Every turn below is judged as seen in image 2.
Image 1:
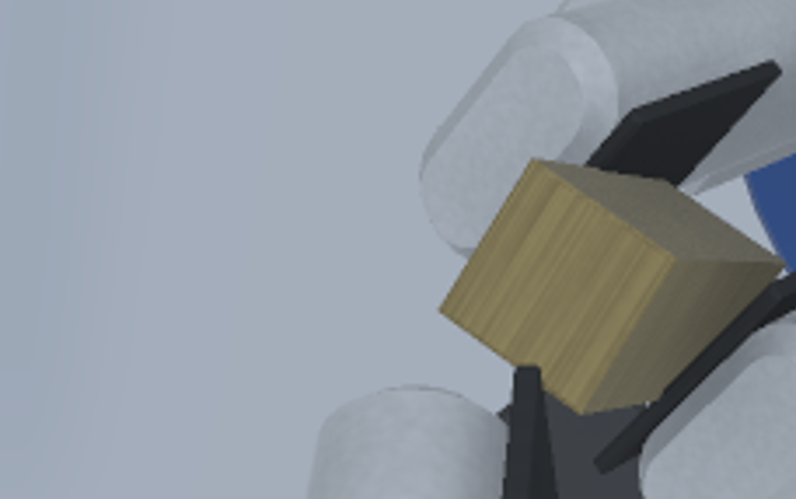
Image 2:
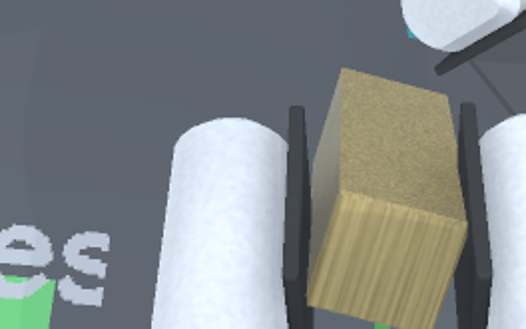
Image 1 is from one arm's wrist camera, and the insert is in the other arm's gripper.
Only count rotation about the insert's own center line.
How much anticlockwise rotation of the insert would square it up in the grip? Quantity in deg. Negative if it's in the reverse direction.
17

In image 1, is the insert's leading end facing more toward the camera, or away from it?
toward

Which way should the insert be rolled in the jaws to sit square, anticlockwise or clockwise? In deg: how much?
17° anticlockwise

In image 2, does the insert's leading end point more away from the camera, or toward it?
away
